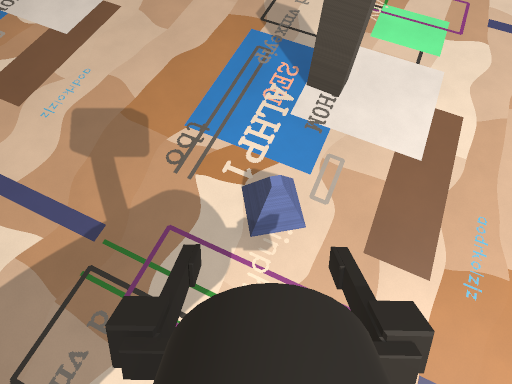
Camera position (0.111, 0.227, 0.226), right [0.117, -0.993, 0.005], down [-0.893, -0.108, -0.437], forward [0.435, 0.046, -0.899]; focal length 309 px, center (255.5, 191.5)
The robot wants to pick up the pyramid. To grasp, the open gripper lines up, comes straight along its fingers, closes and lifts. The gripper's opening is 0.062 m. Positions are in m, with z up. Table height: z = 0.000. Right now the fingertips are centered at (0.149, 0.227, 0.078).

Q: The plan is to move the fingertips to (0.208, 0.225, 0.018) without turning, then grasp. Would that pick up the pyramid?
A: Yes.

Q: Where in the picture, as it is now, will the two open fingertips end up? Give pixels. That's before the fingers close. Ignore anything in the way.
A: (231, 198) and (315, 199)
